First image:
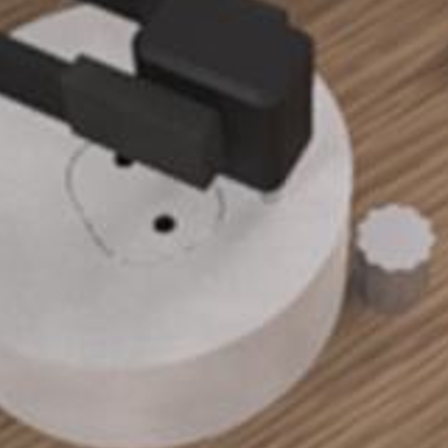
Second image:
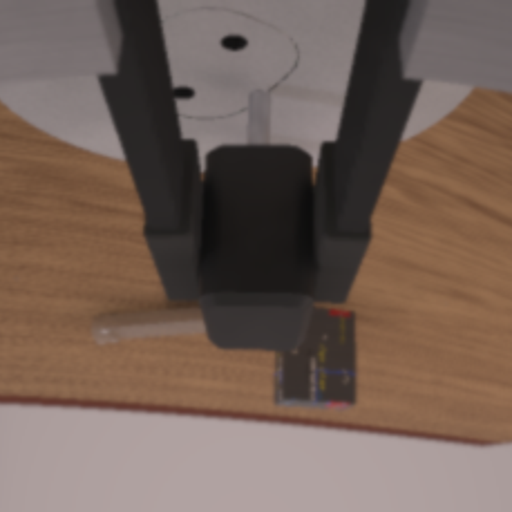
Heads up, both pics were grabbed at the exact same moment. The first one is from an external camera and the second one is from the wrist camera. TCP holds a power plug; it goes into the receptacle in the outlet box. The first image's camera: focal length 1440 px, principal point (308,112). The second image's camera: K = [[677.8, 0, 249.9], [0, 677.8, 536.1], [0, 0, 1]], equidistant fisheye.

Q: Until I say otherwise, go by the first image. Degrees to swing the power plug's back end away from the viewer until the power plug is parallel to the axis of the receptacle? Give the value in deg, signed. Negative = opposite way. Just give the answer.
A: 0

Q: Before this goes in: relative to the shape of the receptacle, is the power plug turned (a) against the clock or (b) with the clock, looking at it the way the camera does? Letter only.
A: a

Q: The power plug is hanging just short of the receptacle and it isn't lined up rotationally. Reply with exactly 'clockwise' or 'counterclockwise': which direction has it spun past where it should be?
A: counterclockwise

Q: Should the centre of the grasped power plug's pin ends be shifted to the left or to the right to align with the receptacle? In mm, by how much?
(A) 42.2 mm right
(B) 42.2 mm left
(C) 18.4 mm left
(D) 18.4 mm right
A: C

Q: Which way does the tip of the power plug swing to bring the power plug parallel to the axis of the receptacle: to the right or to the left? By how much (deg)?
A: 0°

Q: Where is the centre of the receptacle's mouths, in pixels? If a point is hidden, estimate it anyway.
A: (144,191)

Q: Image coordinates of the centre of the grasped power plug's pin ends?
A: (230,179)

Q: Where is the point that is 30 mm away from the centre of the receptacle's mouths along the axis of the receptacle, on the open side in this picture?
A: (131,106)

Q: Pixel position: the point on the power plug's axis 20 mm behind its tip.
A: (227,123)

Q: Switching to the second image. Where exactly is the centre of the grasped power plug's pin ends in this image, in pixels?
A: (259,120)

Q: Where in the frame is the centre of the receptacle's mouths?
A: (207,68)

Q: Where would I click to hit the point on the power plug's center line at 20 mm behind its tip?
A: (258,202)

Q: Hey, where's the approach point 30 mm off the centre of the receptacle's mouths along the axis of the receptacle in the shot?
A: (200,201)

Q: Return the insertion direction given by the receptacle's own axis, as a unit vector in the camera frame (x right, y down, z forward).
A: [0.02, -1.00, -0.01]

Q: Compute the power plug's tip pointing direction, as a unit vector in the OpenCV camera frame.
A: [0.02, -1.00, -0.01]

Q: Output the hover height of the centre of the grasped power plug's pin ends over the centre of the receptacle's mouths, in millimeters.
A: 2.0

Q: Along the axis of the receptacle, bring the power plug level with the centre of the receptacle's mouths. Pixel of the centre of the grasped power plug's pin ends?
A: (259,113)

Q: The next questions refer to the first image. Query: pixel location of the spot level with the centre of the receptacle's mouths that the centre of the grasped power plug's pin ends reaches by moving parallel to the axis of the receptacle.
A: (231,184)
